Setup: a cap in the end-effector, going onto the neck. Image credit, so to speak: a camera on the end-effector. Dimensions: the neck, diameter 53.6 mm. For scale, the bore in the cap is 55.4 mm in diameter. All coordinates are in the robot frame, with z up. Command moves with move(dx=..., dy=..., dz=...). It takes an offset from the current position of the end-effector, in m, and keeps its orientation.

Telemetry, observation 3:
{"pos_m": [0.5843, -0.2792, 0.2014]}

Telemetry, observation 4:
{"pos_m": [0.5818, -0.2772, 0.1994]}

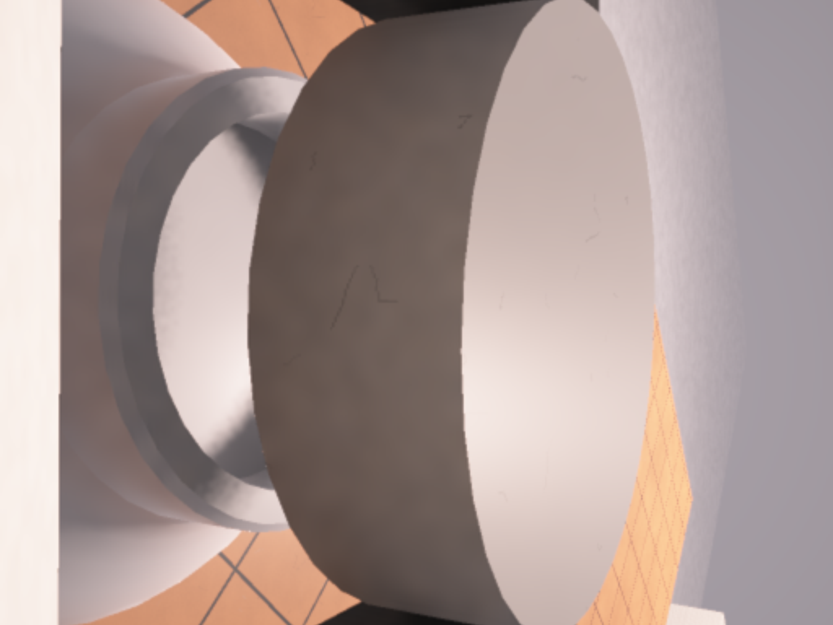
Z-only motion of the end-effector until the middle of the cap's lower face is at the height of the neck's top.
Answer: move(dx=0.0000, dy=0.0000, dz=-0.0189)
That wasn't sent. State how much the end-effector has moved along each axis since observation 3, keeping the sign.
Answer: [-0.0025, 0.0020, -0.0020]
